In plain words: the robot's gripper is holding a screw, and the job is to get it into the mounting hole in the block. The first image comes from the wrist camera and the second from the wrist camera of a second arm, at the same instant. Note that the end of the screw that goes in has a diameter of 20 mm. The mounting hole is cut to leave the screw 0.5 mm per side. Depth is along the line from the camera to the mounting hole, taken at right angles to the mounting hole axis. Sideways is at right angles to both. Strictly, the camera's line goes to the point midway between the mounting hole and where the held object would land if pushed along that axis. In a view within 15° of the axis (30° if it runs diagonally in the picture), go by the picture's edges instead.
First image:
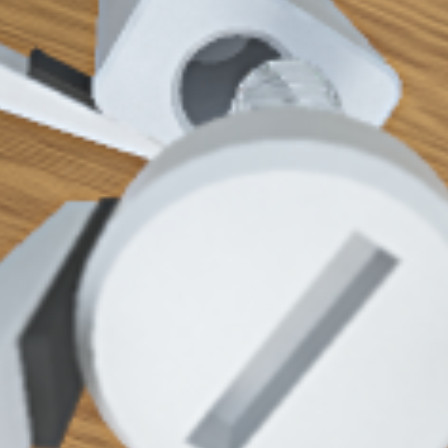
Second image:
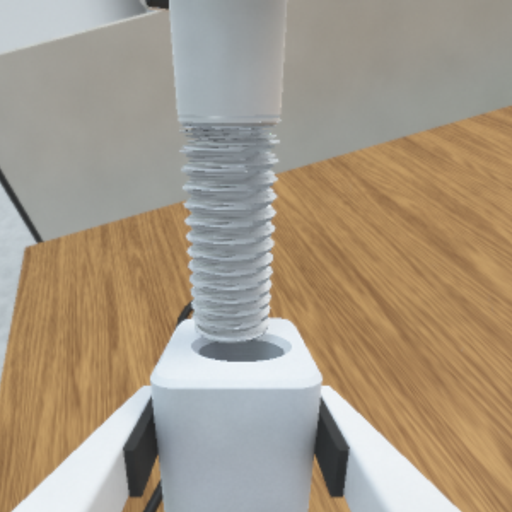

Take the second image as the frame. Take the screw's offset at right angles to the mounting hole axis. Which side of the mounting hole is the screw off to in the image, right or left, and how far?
Left, 2 mm
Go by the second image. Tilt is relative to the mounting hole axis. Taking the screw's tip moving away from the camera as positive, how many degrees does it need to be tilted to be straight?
-12°
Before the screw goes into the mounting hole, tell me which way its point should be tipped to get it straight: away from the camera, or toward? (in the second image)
Toward
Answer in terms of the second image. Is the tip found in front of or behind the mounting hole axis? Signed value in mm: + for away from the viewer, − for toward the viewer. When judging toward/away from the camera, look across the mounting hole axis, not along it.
9
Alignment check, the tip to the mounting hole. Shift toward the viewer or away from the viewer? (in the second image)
Toward
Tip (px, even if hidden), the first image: (287, 110)
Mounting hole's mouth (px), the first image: (237, 94)
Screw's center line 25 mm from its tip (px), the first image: (287, 150)
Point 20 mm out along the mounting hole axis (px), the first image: (253, 136)
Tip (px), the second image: (231, 326)
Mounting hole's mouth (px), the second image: (241, 344)
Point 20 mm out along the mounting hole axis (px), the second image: (241, 256)
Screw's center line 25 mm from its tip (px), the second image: (230, 223)
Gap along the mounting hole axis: 2 mm
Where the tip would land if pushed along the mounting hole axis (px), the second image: (231, 334)
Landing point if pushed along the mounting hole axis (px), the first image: (285, 106)
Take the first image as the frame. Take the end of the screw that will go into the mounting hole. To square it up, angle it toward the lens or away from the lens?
Toward the lens
